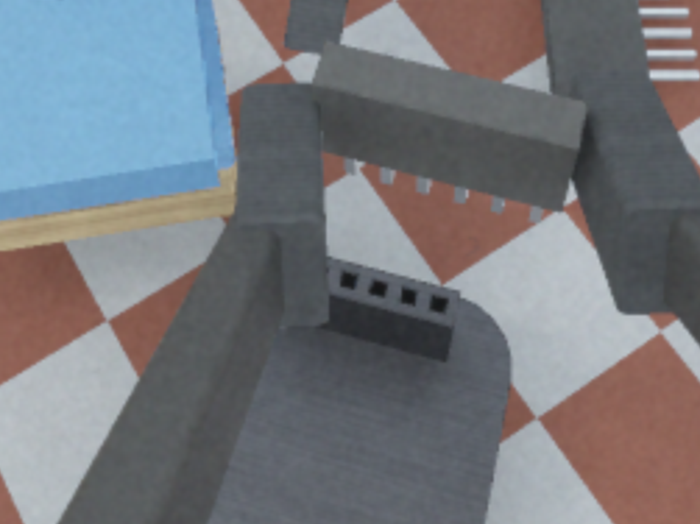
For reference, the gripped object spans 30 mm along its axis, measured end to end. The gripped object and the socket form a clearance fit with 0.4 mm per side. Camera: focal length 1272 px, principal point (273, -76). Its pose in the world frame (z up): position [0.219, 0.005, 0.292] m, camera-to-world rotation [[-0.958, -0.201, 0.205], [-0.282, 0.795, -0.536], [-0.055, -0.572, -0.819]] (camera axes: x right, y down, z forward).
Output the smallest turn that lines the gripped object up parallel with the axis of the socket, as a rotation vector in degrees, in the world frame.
[1, -2, 0]
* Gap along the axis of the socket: 44 mm
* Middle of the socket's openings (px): (363, 283)
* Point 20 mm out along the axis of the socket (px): (363, 239)
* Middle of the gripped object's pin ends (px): (442, 192)
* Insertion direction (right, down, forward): [0.05, 0.57, 0.82]
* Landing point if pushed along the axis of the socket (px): (427, 300)
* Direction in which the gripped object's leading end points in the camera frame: [0.09, 0.56, 0.82]
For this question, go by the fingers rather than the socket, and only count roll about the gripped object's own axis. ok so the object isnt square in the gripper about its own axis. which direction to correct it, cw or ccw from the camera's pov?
ccw
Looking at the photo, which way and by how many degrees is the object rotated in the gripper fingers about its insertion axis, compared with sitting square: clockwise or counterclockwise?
clockwise, 19°
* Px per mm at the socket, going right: 6.0
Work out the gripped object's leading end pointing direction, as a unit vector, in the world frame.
[-0.03, -0.02, -1.00]
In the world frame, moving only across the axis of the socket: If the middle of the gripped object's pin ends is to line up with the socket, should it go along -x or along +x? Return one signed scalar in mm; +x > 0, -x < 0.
11
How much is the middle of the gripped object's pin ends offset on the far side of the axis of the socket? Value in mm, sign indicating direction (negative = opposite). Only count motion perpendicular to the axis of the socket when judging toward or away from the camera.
-2
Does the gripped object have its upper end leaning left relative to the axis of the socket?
Yes
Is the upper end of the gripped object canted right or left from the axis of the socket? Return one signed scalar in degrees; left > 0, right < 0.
2
